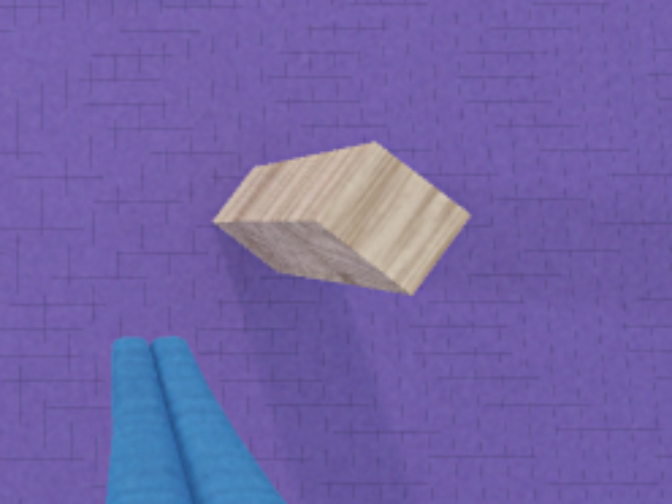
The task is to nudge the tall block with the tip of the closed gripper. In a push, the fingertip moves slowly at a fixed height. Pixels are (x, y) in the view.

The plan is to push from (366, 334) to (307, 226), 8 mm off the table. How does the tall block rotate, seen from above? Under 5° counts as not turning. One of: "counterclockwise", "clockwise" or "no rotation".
counterclockwise
